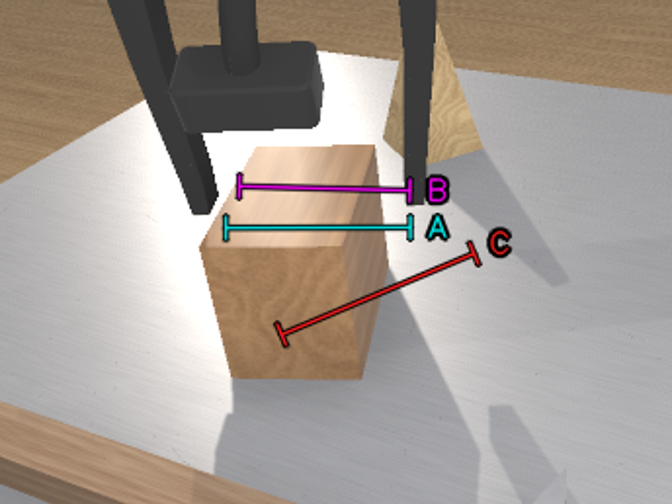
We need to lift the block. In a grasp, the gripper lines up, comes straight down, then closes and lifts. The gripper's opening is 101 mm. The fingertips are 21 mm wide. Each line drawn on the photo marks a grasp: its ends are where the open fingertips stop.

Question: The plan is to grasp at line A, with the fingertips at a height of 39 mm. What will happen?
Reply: It's held firmly, and lifts cleanly.
